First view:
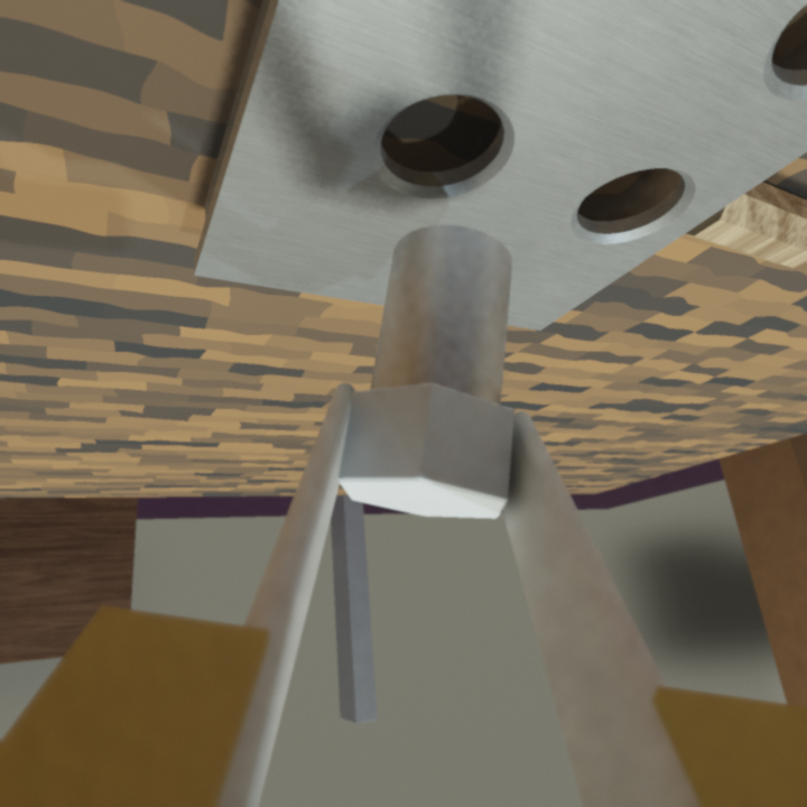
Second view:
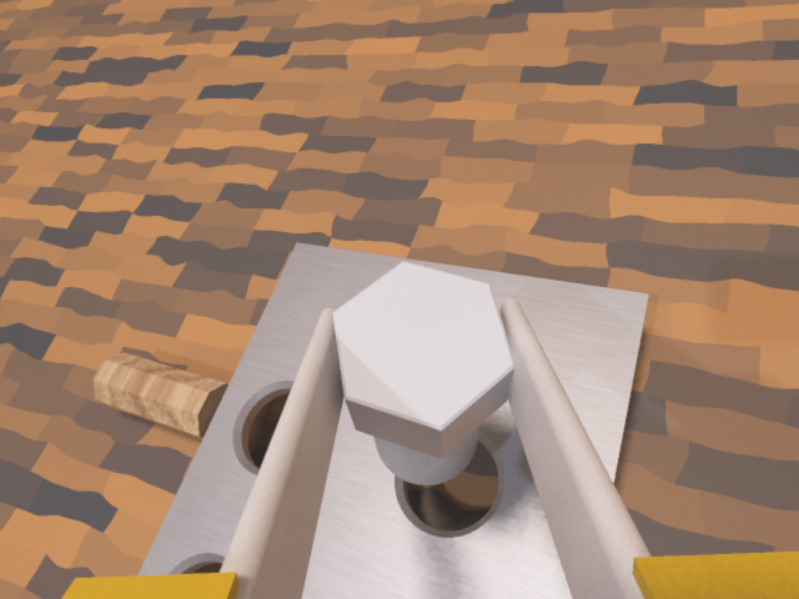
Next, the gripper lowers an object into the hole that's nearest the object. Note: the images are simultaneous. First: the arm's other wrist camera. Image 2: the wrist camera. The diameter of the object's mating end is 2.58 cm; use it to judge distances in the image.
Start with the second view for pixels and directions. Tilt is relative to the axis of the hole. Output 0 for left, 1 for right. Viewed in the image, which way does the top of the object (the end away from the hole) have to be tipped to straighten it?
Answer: 0

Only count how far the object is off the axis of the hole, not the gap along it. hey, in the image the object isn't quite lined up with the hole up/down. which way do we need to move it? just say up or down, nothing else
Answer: down
